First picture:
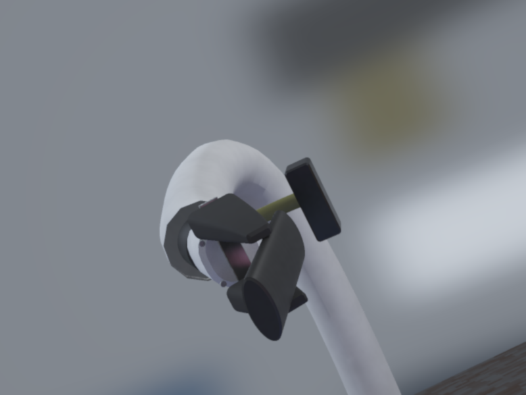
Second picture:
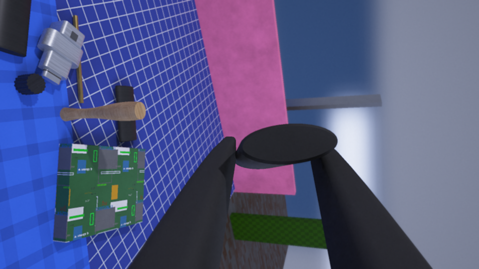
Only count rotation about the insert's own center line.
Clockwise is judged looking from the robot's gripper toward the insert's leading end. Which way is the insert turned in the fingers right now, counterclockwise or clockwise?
counterclockwise
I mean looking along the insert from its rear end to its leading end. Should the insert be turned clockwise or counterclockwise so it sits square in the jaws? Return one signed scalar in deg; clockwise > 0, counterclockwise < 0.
7
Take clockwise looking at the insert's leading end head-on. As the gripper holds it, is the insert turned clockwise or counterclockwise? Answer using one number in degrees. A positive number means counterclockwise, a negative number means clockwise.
-7
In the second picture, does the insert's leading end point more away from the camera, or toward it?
away
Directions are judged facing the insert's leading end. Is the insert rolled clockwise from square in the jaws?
yes
